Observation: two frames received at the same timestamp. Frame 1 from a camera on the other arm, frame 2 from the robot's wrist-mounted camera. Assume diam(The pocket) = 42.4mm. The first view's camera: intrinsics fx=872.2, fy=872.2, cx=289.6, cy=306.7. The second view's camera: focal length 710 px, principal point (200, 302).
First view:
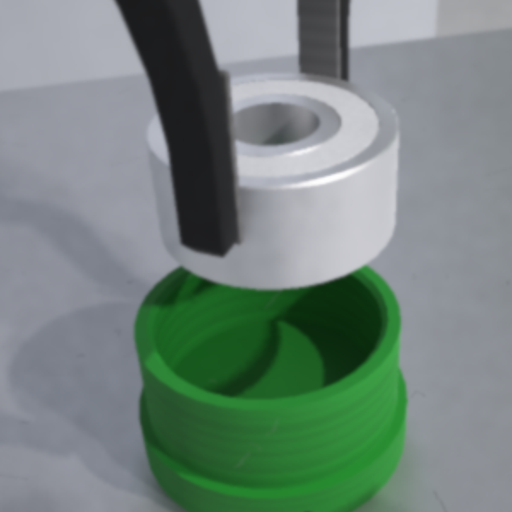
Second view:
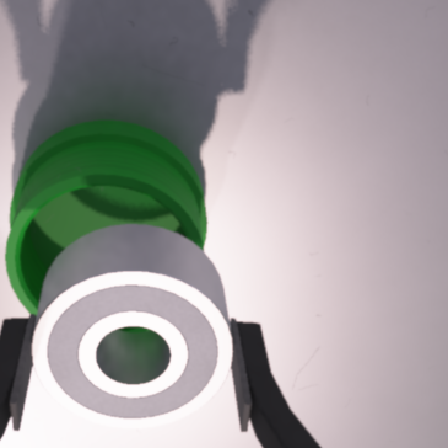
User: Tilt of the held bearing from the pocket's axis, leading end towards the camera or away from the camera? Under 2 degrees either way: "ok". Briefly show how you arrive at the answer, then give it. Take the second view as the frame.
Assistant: If it were straight, the held bearing would be seen about 35° from end-on
It's seen about 35° from end-on
Its back end leans 35 - 35 = 0°
So: ok
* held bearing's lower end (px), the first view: (277, 219)
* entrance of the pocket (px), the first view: (267, 315)
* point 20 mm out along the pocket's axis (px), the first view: (260, 223)
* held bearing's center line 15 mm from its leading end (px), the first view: (273, 143)
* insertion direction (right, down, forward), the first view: [0.04, 0.79, 0.62]
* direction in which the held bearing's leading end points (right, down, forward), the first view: [0.04, 0.79, 0.62]
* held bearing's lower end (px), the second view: (134, 305)
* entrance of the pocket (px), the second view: (106, 266)
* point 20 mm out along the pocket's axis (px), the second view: (102, 313)
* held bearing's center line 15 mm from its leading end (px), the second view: (133, 345)
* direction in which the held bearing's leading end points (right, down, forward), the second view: [-0.06, -0.57, 0.82]
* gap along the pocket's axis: 16.7 mm
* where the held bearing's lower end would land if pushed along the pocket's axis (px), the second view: (135, 266)
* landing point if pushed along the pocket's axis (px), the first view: (281, 293)

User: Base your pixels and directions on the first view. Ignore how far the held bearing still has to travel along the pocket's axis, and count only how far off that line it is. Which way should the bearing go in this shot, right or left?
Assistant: It should go left.

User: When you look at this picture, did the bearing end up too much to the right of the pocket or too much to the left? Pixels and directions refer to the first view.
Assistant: right
